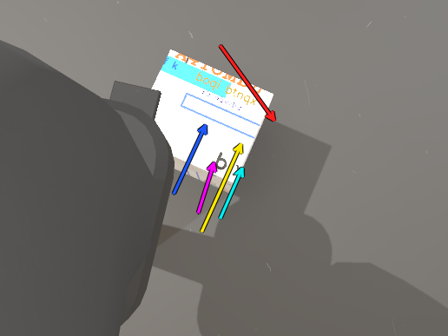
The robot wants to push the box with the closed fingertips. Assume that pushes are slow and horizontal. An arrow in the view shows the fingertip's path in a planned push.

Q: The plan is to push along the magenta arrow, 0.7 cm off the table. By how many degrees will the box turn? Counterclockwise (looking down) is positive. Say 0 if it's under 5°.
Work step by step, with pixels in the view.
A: The push goes from (198, 212) to (213, 163).
In the view, it goes mostly up.
The center of mass is at (203, 129). Projected to the push's height, it's at (205, 138).
The push's line passes right of the center of mass.
Pushing up, right of the center of mass, turns it counterclockwise.
Answer: 14
